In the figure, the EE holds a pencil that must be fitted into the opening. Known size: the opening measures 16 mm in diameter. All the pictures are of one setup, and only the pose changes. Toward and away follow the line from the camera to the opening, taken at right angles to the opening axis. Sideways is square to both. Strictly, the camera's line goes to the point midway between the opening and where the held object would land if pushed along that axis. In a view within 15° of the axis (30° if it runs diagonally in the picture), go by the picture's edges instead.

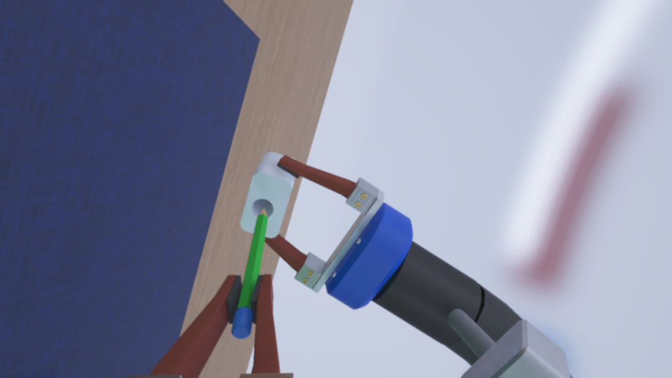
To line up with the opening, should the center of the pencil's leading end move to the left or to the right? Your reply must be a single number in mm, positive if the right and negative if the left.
-0.9
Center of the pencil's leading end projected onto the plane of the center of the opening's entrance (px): (266, 202)
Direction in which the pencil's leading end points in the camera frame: [-0.09, -0.37, 0.92]

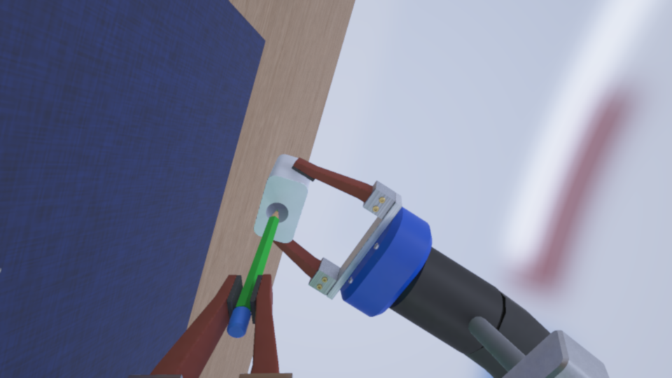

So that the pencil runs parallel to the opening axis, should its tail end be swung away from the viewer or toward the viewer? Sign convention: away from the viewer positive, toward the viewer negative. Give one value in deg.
0
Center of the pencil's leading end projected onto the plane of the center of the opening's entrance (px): (277, 209)
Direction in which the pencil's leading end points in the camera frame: [0.00, -0.35, 0.94]

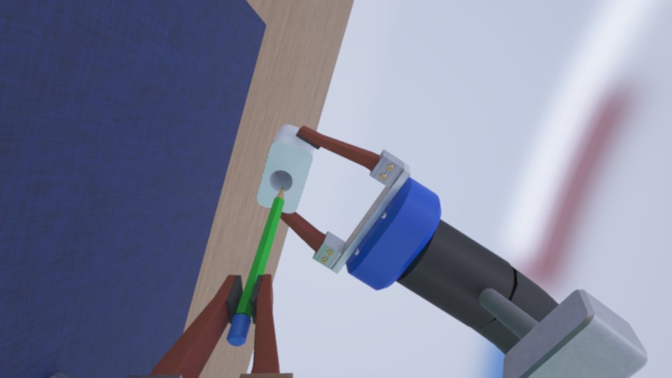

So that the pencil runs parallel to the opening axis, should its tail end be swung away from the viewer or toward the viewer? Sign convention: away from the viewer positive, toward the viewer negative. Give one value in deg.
-12

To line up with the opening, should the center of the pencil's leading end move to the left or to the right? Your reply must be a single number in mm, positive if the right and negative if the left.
-2.8
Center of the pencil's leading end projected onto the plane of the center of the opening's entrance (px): (283, 186)
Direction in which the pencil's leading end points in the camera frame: [0.05, -0.53, 0.84]

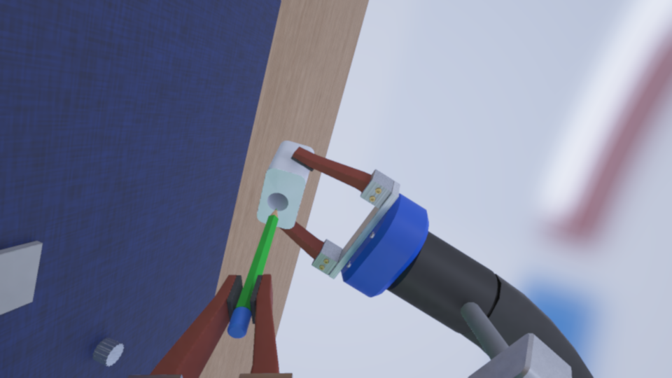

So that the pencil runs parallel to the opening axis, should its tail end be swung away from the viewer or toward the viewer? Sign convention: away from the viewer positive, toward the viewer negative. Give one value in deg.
8

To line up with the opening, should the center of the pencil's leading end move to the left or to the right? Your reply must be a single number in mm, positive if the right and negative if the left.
-0.9
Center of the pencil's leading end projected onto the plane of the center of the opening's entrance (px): (280, 198)
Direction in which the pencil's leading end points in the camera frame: [-0.01, -0.36, 0.93]
